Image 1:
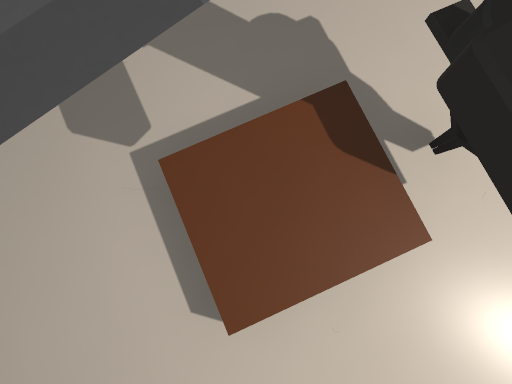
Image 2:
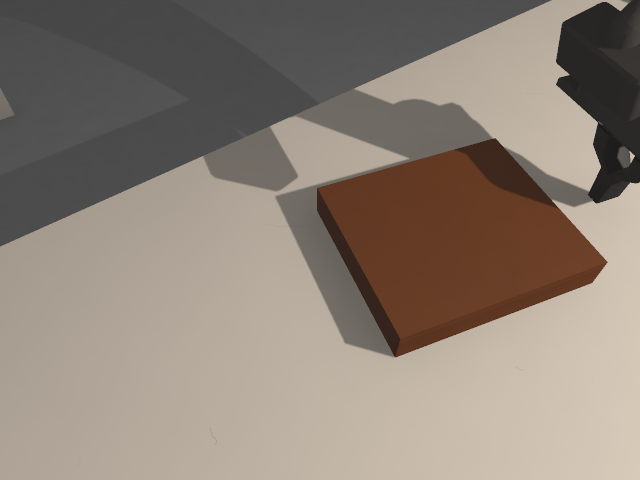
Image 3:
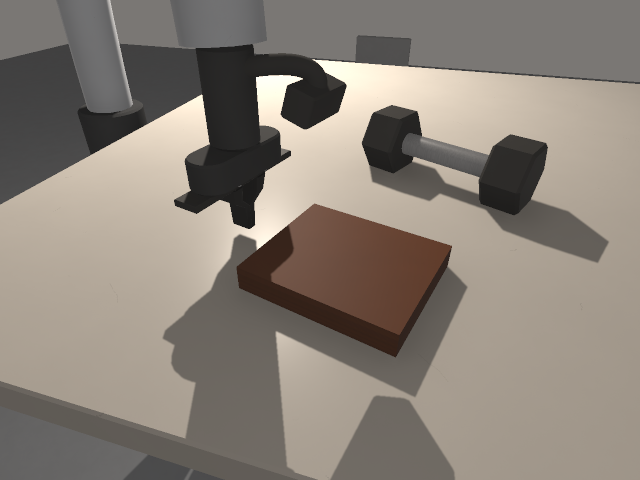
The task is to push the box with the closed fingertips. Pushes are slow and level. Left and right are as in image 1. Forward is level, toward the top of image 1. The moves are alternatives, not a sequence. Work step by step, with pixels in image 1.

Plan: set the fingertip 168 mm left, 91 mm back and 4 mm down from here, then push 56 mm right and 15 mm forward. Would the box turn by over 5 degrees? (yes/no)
Center of mass: [289, 201]
Path: [185, 285] to [275, 260]
Looking along the push, its line passes 33 mm right of the center of mass.
Pushing on the right turns it counterclockwise.
Answer: yes

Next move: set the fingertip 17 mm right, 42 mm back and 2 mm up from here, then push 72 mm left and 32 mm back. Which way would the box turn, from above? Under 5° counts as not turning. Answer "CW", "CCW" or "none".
Center of mass: [289, 201]
Path: [480, 206] to [369, 259]
Looking along the push, its line passes 52 mm left of the center of mass.
Pushing on the left turns it clockwise.
Answer: CW

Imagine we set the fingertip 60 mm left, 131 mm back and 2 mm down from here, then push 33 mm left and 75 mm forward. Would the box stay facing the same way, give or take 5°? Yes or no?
Center of mass: [289, 201]
Path: [363, 356] to [304, 229]
Looking along the push, its line passes 1 mm right of the center of mass.
That leaves almost no lever to turn it.
Answer: Yes

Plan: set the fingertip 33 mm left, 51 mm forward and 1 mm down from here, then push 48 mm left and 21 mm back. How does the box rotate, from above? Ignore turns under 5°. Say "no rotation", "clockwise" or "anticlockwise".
Center of mass: [289, 201]
Path: [388, 72] to [320, 101]
Looking along the push, its line passes 53 mm right of the center of mass.
Pushing on the right turns it counterclockwise.
Answer: anticlockwise

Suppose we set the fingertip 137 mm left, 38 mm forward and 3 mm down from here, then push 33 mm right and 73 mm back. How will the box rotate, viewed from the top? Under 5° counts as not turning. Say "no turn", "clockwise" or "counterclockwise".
Center of mass: [289, 201]
Path: [236, 93] to [285, 198]
Looking along the push, its line passes 1 mm right of the center of mass.
That leaves almost no lever to turn it.
Answer: no turn
